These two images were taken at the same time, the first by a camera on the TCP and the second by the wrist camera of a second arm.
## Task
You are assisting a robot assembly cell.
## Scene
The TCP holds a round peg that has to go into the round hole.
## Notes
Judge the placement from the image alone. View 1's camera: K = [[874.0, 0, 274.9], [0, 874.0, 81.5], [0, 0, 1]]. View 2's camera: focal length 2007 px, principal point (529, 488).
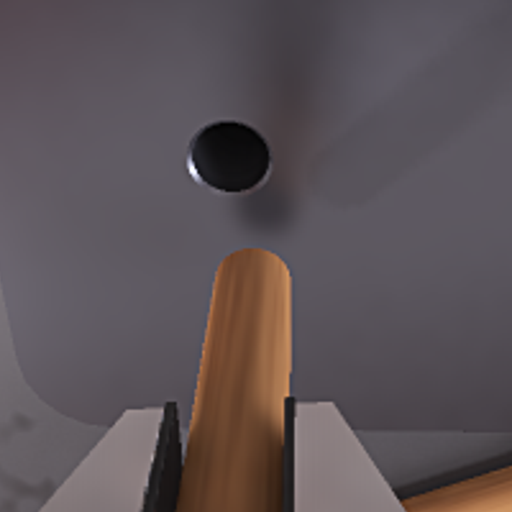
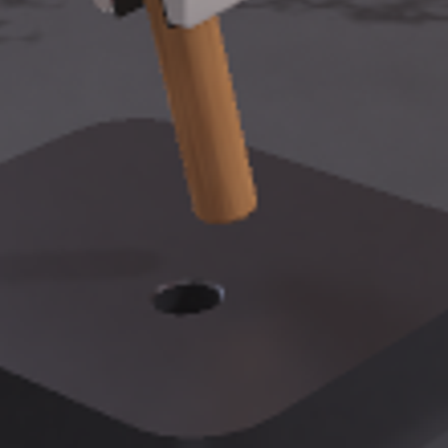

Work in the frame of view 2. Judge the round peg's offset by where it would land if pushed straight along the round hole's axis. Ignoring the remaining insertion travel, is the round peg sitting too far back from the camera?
Yes.
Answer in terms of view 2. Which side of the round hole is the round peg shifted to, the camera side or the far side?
The far side, 9.6 mm.
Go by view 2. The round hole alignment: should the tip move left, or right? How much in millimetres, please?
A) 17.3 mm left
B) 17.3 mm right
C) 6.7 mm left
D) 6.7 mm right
C
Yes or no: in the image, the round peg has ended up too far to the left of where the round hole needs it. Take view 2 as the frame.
No
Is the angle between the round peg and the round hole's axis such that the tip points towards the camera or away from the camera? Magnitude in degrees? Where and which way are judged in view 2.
away, 1°
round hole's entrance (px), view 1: (230, 159)
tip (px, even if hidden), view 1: (253, 278)
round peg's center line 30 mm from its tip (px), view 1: (236, 469)
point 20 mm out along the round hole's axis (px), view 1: (204, 256)
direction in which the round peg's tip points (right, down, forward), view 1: [0.02, -0.30, 0.95]
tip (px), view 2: (226, 211)
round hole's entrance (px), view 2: (186, 296)
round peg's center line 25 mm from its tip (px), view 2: (188, 39)
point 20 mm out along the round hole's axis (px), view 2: (169, 158)
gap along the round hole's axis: 7.3 mm
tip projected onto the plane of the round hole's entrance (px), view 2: (232, 259)
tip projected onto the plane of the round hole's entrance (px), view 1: (259, 243)
